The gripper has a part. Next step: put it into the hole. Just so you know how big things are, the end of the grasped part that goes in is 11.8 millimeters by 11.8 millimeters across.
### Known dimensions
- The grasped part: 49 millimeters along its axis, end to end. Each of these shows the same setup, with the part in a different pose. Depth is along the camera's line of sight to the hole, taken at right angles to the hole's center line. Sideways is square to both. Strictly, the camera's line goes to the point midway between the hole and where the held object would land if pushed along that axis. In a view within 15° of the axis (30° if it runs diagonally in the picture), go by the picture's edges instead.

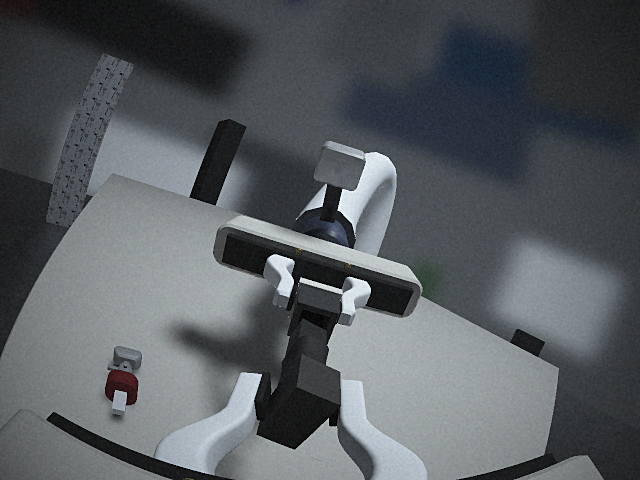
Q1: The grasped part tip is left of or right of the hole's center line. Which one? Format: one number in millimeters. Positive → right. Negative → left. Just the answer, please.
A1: -2
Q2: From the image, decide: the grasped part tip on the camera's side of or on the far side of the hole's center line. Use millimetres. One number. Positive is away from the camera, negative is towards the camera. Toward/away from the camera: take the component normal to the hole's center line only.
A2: -2
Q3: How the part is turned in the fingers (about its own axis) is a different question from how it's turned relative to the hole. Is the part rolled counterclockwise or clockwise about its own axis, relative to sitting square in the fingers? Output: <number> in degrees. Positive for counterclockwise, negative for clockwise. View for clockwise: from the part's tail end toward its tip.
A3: -28
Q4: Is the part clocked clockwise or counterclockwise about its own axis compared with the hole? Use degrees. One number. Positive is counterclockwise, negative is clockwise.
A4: -13
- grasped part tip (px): (308,333)

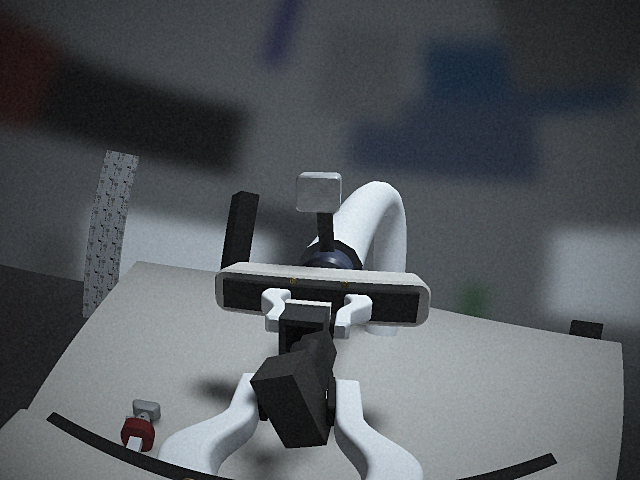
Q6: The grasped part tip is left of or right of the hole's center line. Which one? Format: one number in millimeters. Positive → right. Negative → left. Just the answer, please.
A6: 9
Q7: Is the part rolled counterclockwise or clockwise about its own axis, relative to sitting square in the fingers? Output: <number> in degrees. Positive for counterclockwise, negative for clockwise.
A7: 22
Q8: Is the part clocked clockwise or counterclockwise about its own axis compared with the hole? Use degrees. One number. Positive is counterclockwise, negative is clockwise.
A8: 22
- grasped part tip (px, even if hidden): (320,343)

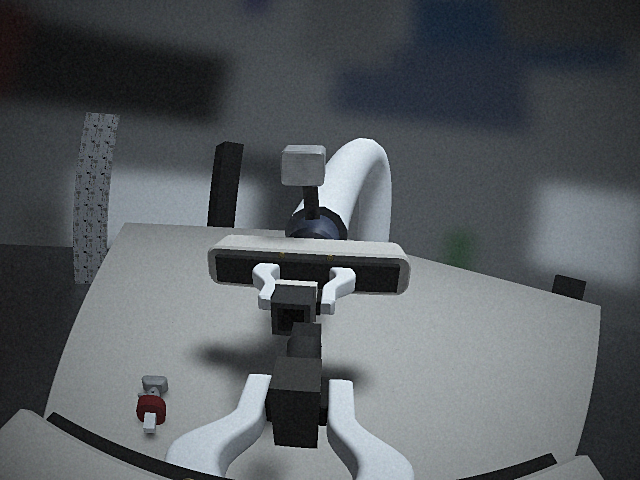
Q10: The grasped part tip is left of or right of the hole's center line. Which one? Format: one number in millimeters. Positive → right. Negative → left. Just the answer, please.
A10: 9
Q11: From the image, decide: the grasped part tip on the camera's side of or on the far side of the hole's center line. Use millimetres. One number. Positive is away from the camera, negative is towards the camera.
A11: -8
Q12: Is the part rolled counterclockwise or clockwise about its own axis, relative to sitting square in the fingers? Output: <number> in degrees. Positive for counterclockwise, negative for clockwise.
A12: 0
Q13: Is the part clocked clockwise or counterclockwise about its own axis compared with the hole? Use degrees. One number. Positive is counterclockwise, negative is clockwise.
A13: 0
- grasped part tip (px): (307,333)

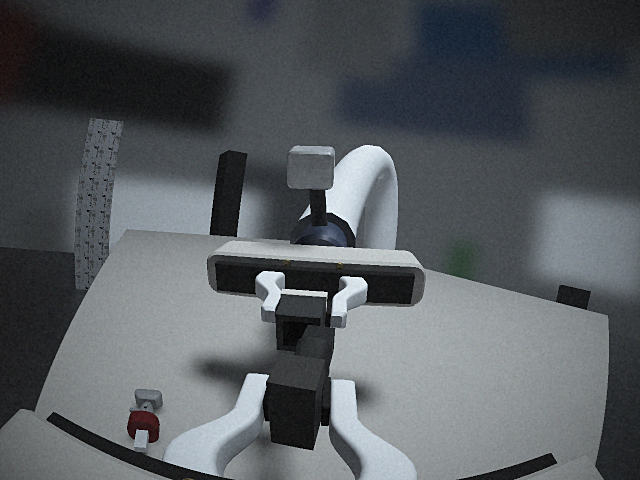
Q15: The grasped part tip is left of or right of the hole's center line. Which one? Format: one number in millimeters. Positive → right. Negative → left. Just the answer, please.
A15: 10
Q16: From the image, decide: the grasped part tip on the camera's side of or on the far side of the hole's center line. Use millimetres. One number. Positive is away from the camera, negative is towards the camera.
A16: -3
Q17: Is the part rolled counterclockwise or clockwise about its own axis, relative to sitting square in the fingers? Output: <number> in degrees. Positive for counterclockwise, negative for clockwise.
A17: 0
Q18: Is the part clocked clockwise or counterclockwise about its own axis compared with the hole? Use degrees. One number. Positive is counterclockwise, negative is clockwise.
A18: 0
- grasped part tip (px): (321,337)

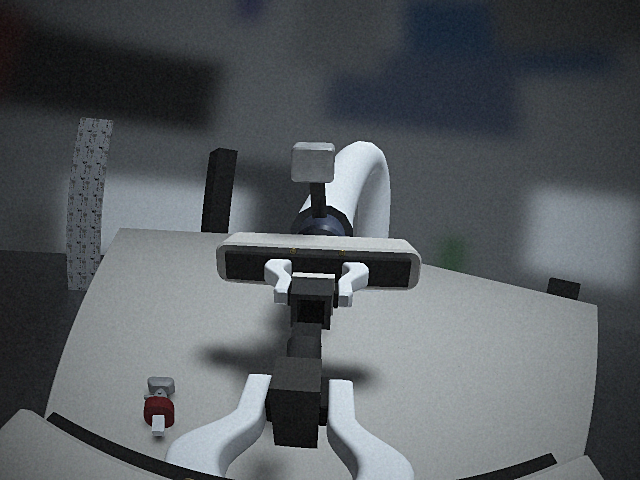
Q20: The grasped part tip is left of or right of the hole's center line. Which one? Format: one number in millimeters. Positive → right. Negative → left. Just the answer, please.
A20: 0
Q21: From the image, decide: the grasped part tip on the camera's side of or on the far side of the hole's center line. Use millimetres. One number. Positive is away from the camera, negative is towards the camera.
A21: 0
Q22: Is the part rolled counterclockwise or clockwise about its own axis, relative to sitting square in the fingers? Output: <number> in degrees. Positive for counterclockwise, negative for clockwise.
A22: 0
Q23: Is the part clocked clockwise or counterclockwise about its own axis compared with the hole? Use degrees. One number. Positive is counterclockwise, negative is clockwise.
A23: 0
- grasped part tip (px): (307,333)

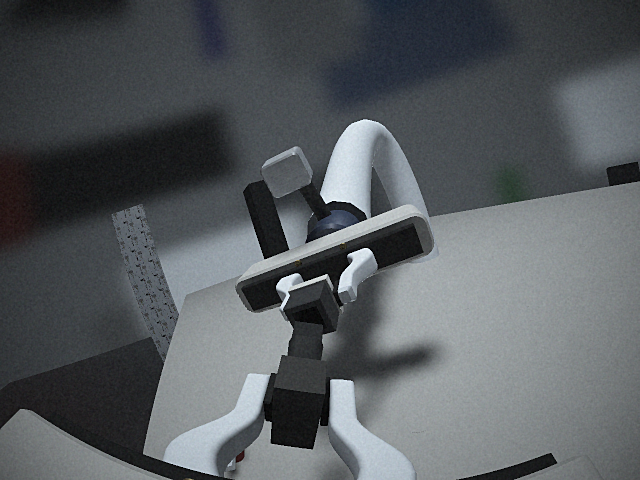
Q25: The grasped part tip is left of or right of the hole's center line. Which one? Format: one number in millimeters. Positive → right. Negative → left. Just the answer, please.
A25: 1
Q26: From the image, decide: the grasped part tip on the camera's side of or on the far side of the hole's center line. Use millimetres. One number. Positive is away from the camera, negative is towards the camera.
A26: -5
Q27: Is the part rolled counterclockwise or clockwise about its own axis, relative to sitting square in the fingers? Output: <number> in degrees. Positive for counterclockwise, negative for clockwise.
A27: -6
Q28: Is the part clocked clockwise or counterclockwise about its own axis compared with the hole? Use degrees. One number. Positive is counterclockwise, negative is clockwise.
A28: -31
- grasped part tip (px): (307,333)

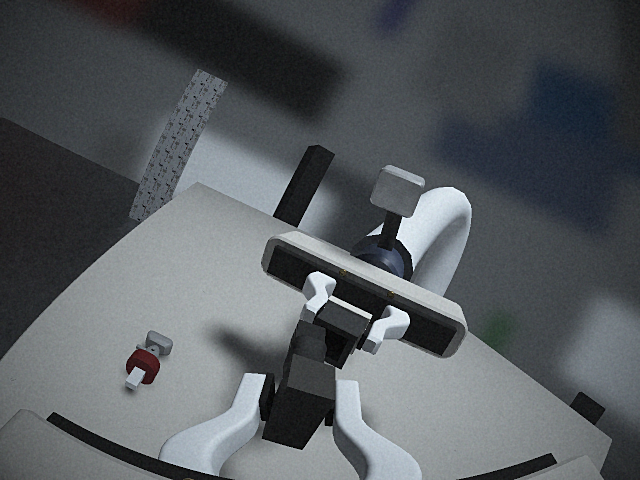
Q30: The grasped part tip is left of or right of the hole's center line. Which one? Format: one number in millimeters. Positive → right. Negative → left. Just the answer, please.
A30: -10
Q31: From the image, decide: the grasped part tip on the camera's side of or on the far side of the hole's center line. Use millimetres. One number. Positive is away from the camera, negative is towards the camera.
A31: 0
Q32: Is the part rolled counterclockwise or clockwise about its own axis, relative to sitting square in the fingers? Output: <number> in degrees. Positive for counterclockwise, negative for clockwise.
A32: -19
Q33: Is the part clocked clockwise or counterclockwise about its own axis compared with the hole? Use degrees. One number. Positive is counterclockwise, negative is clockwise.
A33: -1
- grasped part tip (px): (307,333)

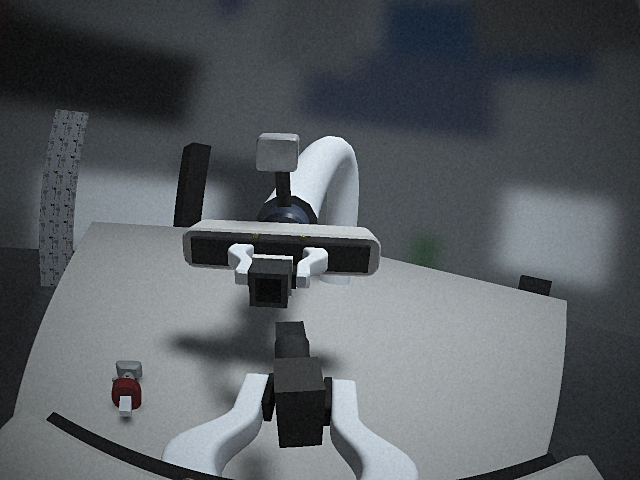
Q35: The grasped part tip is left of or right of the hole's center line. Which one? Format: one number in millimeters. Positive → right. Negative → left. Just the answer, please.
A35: 13
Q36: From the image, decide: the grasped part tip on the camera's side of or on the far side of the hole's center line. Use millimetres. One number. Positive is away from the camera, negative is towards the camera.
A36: 4
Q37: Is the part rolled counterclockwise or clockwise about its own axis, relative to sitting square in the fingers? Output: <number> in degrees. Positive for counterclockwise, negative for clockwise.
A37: 0
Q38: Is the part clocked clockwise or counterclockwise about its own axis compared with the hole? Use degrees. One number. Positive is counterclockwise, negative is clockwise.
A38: 2
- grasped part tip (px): (289,332)
